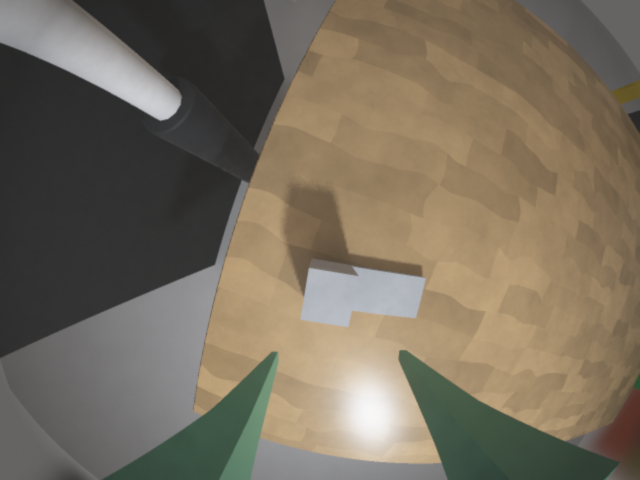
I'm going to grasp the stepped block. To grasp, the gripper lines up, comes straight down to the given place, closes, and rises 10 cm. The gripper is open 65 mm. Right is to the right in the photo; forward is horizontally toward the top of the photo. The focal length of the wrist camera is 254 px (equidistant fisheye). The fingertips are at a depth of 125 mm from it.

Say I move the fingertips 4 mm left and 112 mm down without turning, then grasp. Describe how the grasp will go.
The fingers miss it, and close on air.

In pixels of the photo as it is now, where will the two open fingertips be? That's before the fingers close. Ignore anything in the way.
[292, 297] and [361, 297]
